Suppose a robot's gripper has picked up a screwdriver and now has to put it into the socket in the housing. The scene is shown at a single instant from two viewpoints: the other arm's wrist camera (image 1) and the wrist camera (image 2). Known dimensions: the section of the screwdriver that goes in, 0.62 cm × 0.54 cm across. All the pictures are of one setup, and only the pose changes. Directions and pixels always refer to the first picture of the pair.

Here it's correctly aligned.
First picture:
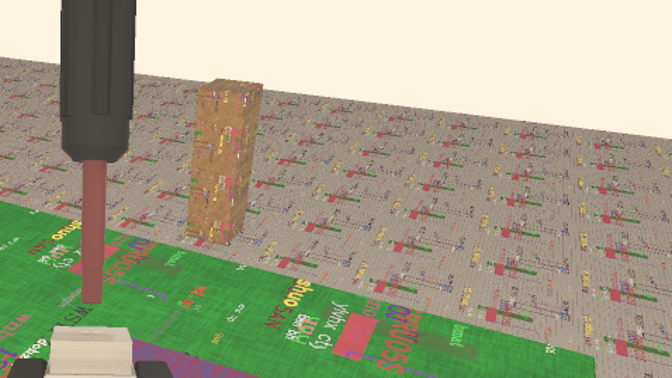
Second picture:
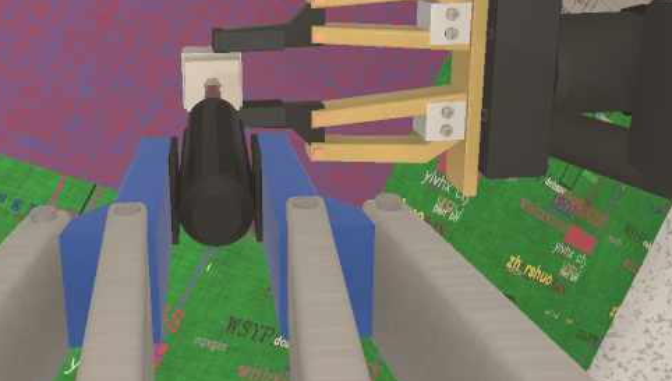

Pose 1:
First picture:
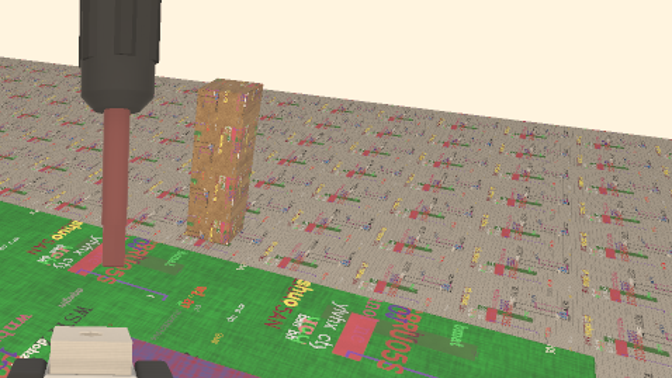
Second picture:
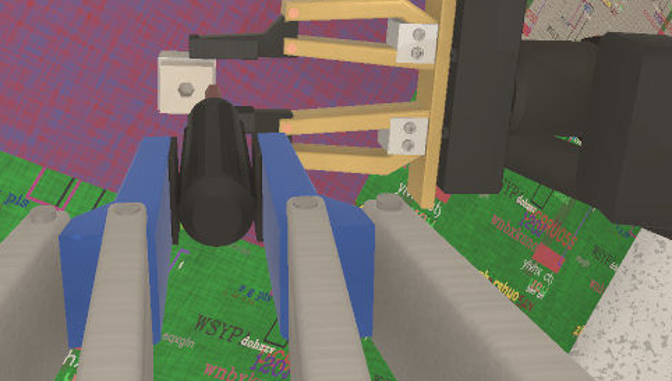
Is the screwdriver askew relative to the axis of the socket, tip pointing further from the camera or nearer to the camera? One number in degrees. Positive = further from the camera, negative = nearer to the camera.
0
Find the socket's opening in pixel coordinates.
(91, 333)
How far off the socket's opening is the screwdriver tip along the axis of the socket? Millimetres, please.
18.8 mm

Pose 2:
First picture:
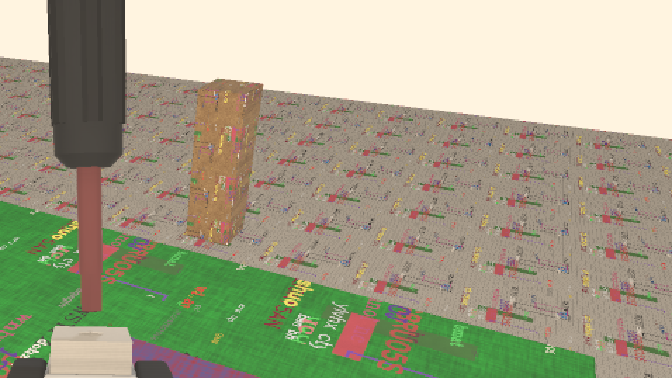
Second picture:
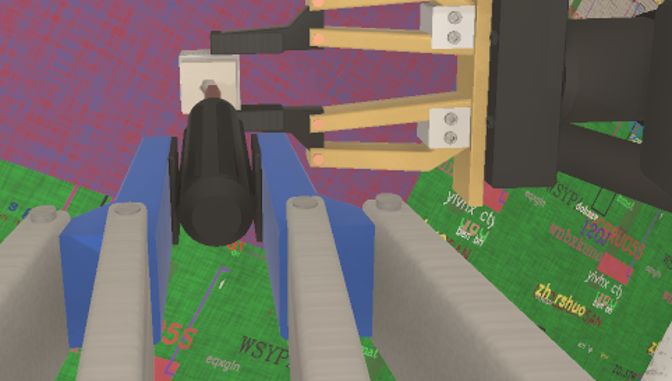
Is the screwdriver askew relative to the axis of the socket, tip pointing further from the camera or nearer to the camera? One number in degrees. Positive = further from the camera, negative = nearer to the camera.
3
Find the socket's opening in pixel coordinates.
(91, 333)
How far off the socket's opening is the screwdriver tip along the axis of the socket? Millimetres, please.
6.6 mm

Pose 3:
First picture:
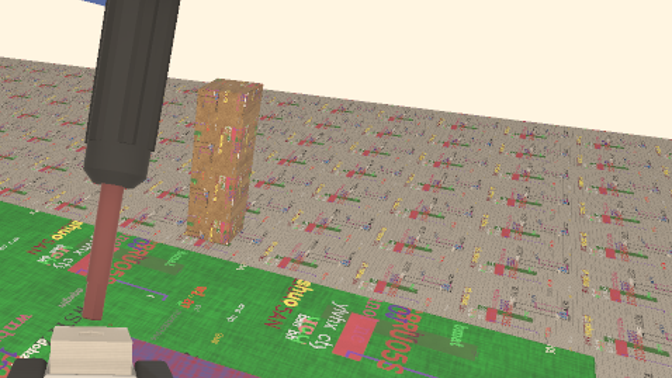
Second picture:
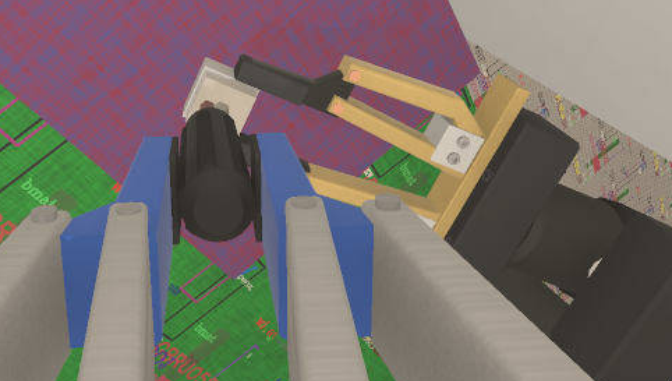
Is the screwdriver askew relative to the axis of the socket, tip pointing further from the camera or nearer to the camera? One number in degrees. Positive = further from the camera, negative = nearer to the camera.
-1
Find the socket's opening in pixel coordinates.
(91, 333)
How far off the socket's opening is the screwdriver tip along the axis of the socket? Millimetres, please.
3.1 mm
